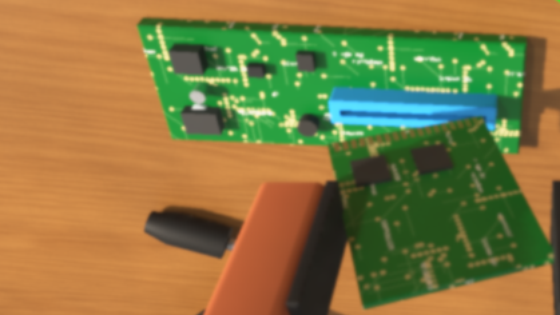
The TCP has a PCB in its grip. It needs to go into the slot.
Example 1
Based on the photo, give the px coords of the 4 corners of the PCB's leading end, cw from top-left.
(327, 143), (481, 115), (481, 120), (328, 148)
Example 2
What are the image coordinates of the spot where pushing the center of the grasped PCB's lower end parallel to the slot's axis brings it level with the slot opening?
(413, 100)
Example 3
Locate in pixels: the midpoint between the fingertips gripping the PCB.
(447, 207)
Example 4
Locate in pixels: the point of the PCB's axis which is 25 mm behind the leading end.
(429, 193)
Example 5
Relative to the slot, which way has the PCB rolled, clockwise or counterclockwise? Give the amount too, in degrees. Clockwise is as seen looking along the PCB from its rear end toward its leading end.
3° counterclockwise
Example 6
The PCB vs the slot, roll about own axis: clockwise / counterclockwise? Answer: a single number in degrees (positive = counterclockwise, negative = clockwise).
3
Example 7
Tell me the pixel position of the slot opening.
(413, 116)
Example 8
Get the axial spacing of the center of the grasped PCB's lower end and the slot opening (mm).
13.8
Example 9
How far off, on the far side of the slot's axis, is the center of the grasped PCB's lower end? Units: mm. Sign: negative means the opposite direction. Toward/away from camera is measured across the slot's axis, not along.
-4.8
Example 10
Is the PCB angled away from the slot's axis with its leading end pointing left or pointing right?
Left
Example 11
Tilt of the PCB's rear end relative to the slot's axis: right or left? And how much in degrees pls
18° right
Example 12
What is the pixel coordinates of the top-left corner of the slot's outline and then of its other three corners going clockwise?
(339, 109), (486, 116), (486, 122), (340, 116)
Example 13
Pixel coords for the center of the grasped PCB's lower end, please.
(406, 131)
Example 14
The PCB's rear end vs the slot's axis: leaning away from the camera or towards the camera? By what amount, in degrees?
5° towards
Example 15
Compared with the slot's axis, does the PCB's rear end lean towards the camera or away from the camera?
Towards
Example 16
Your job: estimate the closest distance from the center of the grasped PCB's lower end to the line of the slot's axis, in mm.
4.9
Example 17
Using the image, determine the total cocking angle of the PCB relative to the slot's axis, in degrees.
19
